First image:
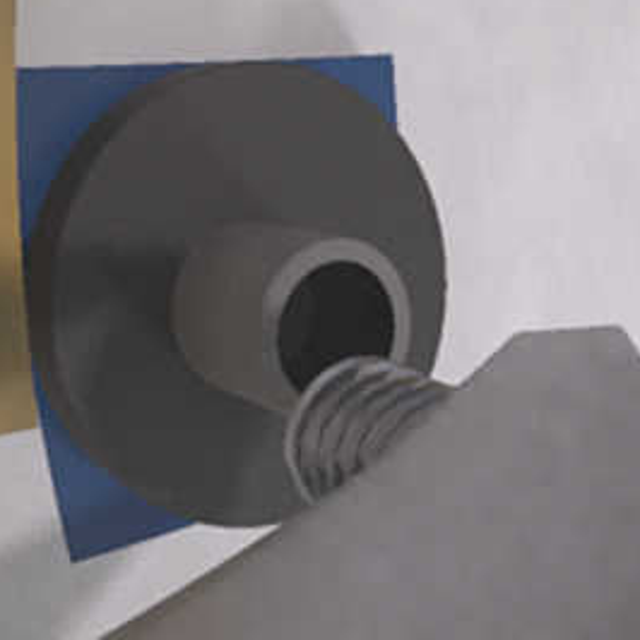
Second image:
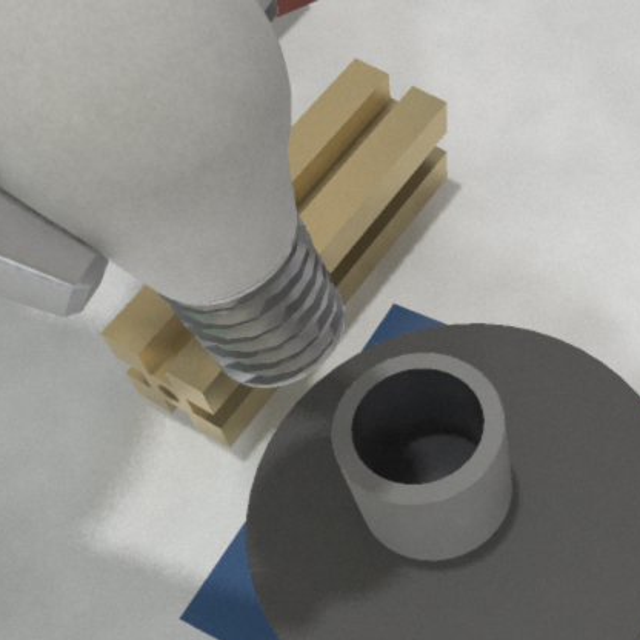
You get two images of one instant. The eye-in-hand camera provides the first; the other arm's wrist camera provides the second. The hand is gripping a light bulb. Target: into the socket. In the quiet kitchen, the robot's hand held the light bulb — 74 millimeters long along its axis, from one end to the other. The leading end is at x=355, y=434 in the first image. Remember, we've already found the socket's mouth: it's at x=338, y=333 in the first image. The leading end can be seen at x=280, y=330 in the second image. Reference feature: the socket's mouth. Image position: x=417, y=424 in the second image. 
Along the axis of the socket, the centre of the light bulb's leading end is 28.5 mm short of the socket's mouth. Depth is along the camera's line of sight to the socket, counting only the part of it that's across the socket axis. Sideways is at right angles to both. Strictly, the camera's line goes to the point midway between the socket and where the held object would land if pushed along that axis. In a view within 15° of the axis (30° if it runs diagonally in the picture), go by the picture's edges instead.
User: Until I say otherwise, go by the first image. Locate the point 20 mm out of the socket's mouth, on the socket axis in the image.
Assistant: x=413, y=353
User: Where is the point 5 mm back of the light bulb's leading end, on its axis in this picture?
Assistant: x=374, y=444
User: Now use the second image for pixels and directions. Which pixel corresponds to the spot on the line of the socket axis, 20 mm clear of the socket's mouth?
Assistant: x=402, y=371
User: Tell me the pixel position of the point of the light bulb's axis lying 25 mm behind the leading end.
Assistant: x=221, y=239
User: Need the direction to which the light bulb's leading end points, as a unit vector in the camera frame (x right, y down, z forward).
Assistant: [0.18, 0.46, 0.87]
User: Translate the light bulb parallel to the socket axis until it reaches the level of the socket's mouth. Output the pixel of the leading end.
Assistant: x=317, y=410
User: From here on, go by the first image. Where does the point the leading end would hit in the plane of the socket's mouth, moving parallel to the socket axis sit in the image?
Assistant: x=249, y=392
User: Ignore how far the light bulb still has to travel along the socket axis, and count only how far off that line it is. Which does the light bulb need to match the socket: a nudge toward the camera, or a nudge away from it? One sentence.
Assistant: It needs a nudge away from the camera.
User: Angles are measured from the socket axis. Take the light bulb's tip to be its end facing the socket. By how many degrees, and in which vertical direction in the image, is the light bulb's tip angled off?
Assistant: 5° up
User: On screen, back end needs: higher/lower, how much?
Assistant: Higher, 5°
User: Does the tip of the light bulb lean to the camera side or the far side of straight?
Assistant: It leans to the far side, by 4°.
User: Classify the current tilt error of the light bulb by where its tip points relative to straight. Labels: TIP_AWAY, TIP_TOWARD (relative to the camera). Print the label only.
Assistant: TIP_AWAY
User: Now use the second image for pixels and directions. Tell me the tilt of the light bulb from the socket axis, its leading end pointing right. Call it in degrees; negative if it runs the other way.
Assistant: +6
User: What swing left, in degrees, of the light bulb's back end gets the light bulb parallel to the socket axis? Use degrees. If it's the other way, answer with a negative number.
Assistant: -6
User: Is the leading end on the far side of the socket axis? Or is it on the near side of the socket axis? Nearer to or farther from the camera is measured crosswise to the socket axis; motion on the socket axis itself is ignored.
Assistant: far side
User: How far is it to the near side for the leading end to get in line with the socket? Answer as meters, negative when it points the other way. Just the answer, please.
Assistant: +0.0114
